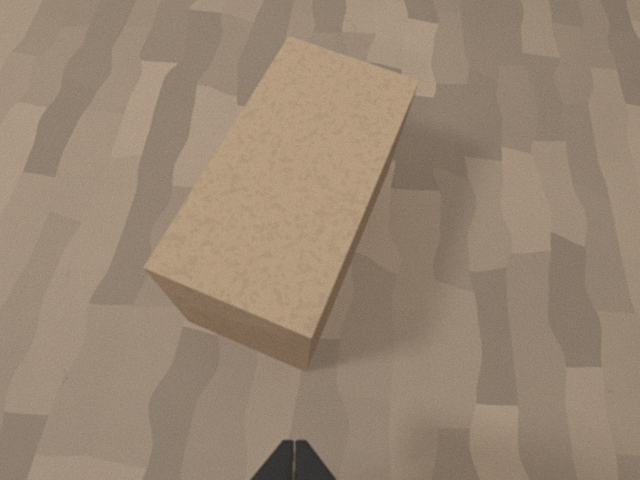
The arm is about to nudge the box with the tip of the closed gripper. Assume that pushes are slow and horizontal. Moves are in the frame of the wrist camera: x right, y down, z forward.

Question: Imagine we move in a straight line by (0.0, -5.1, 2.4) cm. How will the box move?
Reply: It slides along with almost no turn.

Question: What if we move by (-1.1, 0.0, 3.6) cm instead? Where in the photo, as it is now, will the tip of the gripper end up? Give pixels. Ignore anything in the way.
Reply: (268, 410)
